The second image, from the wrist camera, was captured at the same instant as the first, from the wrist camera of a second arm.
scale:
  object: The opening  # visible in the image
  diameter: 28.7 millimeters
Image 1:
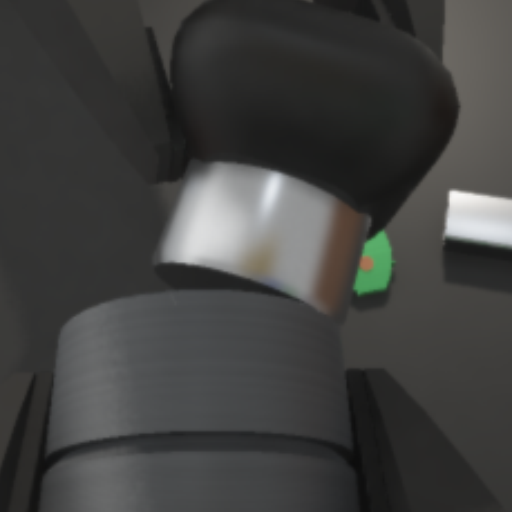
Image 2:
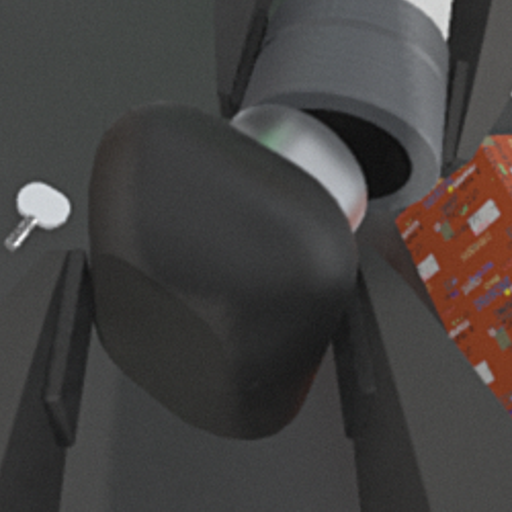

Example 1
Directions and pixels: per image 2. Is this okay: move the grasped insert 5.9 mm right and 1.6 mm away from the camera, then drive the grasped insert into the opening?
No. Tilt the grasped insert's tail end 19 degrees right and 10 degrees away from the camera, pivoting on its leading end. Then make that move, and guide it straight in.
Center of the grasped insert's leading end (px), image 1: (244, 301)
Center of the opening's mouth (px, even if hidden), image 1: (201, 340)
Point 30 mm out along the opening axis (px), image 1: (202, 153)
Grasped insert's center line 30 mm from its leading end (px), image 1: (302, 118)
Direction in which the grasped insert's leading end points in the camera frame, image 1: [-0.31, 0.85, -0.43]
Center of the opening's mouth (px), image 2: (332, 157)
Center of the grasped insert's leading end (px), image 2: (296, 167)
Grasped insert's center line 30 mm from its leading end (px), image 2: (195, 294)
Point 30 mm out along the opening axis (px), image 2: (298, 320)
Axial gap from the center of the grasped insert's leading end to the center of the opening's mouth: 5.0 mm
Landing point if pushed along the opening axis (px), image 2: (302, 145)
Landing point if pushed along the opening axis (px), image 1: (245, 336)
